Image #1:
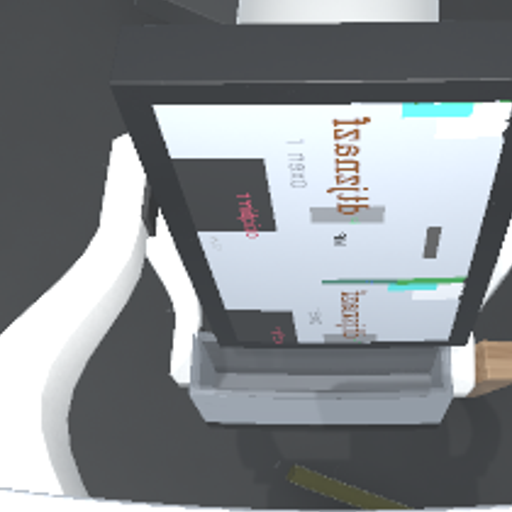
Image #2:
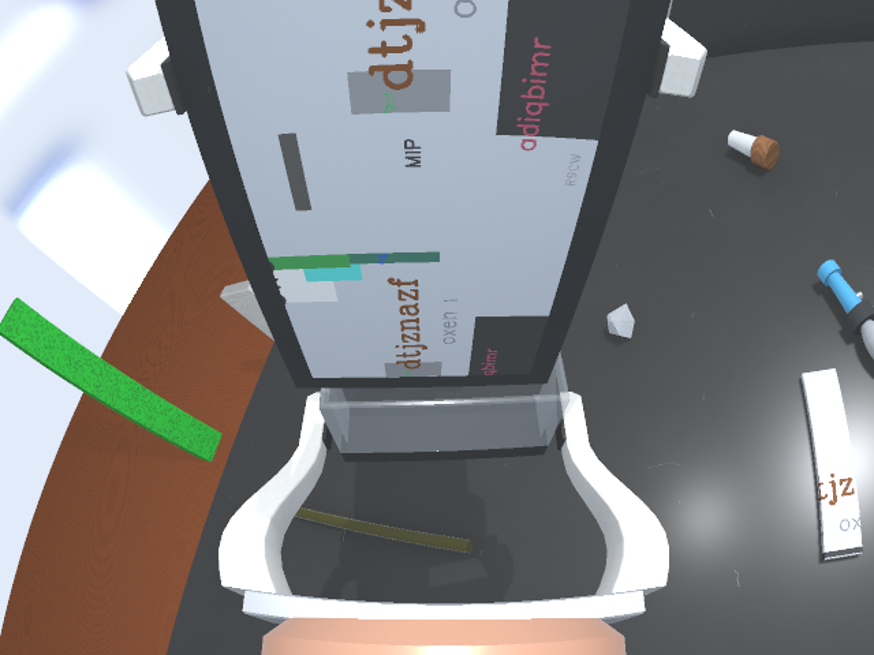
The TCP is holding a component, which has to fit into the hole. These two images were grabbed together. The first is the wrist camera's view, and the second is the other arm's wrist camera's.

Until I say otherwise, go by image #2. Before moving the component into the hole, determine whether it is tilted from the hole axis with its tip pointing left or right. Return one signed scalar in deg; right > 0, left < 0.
-1
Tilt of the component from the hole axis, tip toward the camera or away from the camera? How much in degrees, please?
0°
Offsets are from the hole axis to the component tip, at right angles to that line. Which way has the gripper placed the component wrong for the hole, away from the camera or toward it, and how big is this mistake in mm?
Toward the camera, 5 mm.
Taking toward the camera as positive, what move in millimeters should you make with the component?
-5 mm
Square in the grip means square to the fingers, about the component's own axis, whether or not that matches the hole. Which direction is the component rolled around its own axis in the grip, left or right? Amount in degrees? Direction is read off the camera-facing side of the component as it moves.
0°
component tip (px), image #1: (343, 329)
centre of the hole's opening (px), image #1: (320, 365)
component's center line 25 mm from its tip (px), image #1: (341, 289)
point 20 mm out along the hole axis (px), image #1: (319, 340)
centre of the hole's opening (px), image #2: (443, 376)
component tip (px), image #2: (421, 369)
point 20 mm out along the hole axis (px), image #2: (444, 331)
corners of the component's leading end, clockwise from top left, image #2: (301, 353), (540, 348), (547, 384), (296, 388)
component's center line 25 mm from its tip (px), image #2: (419, 299)
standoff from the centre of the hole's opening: 13 mm
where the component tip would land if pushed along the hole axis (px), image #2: (423, 395)
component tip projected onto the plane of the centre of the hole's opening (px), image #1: (343, 345)
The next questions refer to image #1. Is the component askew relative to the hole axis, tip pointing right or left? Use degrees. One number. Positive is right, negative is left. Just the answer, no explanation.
1
